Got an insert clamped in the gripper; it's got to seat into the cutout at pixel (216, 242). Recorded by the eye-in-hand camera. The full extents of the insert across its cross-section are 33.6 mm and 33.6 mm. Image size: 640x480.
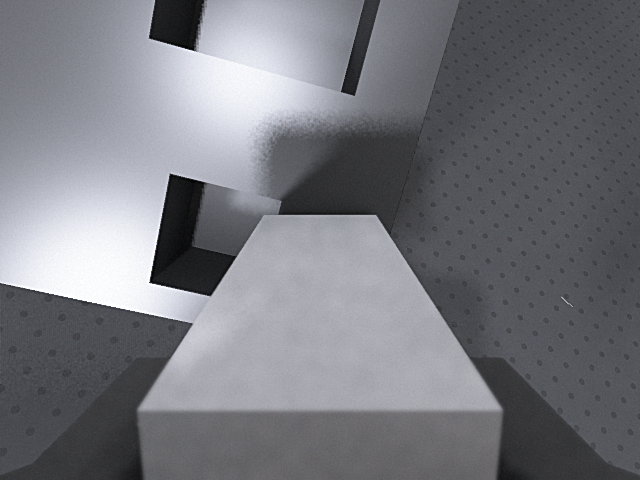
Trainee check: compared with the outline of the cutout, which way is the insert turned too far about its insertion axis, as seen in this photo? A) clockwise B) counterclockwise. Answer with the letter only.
B
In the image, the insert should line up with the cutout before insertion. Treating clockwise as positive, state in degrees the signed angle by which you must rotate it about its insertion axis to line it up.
+15°
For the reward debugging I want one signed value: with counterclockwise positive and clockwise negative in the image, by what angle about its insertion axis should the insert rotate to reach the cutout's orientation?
-15°
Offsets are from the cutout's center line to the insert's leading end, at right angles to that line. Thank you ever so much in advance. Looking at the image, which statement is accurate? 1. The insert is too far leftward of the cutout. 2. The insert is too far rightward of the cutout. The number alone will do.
2
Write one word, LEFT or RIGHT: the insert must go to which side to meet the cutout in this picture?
LEFT
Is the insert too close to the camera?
No.
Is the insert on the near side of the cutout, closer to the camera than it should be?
No
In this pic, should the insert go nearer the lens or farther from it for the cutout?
Nearer
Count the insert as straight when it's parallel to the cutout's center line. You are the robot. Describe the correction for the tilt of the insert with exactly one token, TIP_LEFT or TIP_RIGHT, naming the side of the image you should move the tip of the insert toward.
TIP_LEFT
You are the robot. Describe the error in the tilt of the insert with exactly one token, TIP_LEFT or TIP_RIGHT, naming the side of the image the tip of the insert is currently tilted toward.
TIP_RIGHT
